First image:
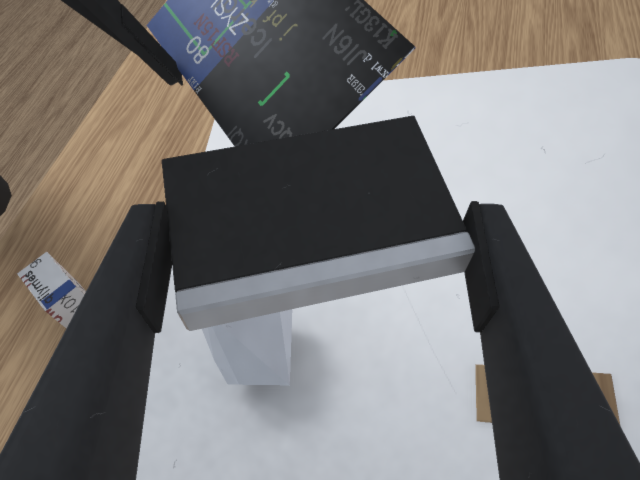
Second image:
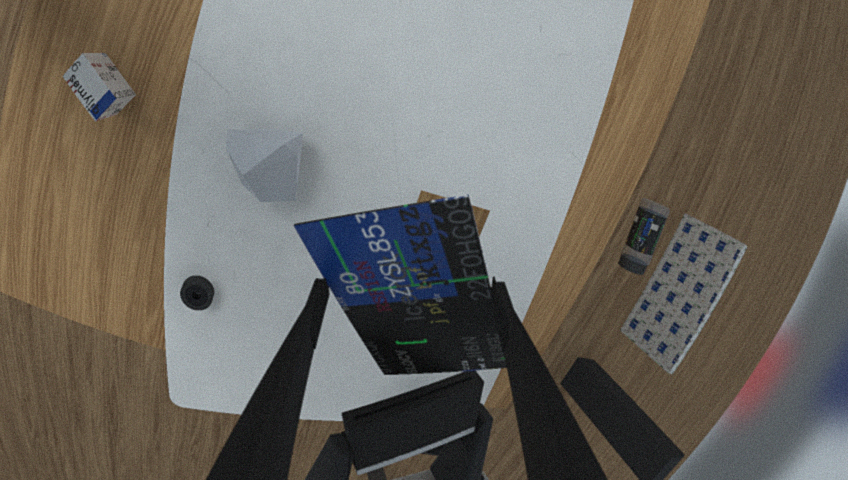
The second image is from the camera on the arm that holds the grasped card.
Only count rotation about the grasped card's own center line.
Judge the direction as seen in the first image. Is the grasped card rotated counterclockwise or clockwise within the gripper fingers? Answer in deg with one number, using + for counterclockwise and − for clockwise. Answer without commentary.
+7
